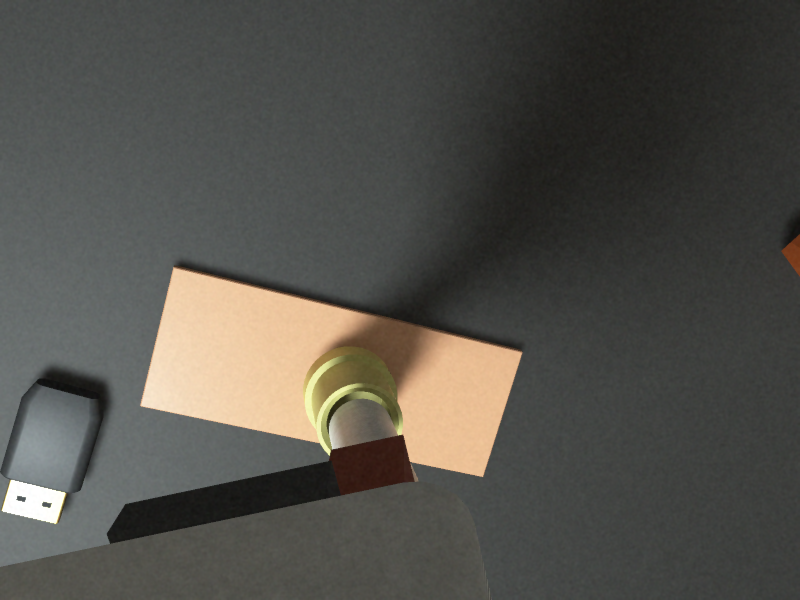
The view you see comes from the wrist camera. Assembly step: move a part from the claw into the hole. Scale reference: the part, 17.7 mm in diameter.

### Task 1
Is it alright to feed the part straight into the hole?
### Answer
Yes. It's lined up and straight, so slide it straight in.
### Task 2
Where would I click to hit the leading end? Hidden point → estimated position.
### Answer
(359, 426)
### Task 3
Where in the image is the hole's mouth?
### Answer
(360, 424)
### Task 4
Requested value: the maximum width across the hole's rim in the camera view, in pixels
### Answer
66 px
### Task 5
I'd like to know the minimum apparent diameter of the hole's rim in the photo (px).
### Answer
61 px
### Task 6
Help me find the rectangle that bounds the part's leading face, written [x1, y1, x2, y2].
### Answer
[334, 402, 385, 451]
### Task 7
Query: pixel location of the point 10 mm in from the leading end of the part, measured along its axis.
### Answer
(364, 440)
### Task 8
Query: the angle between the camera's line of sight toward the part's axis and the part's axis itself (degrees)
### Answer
22°
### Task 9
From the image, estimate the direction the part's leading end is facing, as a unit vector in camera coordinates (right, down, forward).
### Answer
[-0.17, -0.21, 0.96]
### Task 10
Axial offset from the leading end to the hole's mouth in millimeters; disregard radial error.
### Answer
1.4 mm
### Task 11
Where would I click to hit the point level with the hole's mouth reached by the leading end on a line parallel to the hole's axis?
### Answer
(359, 425)
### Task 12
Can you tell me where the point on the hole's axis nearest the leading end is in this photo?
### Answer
(360, 426)
